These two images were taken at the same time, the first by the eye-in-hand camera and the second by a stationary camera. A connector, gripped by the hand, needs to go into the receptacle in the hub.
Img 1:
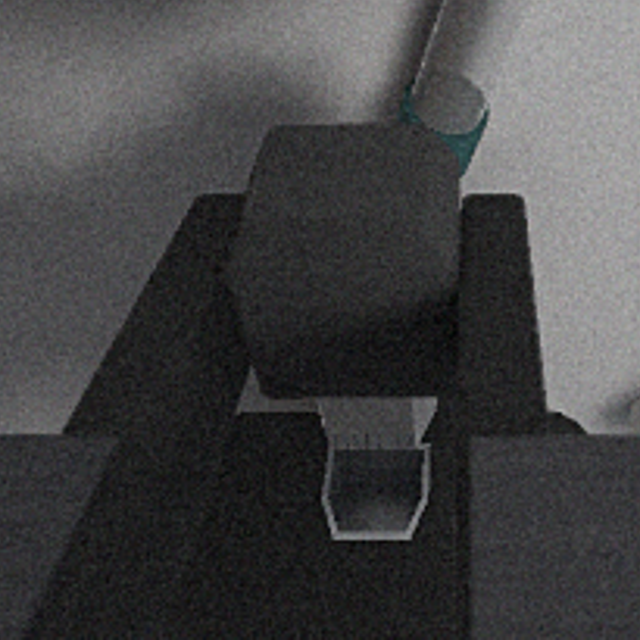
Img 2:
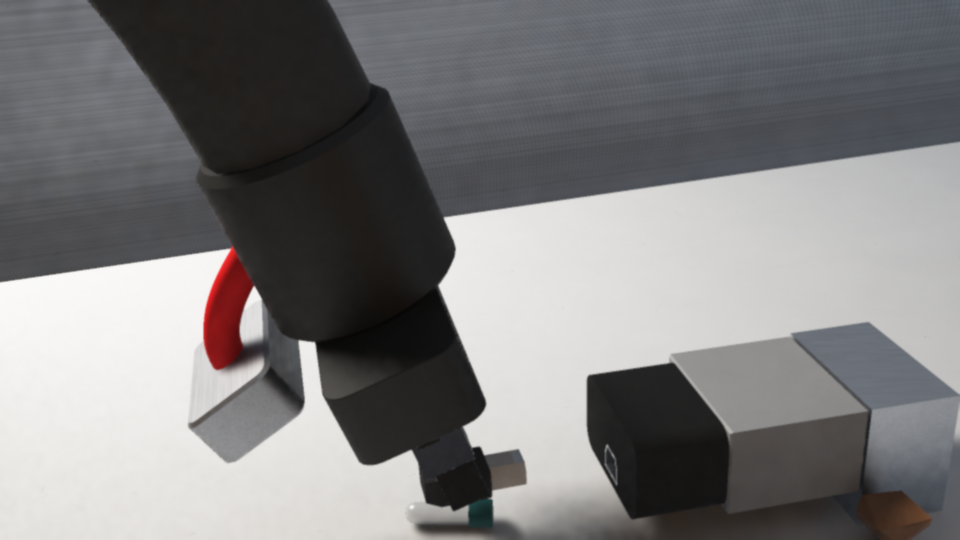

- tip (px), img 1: (378, 401)
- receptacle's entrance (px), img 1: (375, 489)
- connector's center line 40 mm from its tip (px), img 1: (345, 187)
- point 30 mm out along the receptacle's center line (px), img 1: (359, 395)
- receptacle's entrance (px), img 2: (611, 463)
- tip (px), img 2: (522, 465)
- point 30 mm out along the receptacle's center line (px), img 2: (542, 474)
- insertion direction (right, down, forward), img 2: [0.98, -0.12, 0.17]
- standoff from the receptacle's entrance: 37.5 mm
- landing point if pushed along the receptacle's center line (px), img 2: (608, 451)
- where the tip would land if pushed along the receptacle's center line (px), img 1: (396, 521)

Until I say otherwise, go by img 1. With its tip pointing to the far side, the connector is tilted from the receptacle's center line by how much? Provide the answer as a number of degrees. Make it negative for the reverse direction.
-1
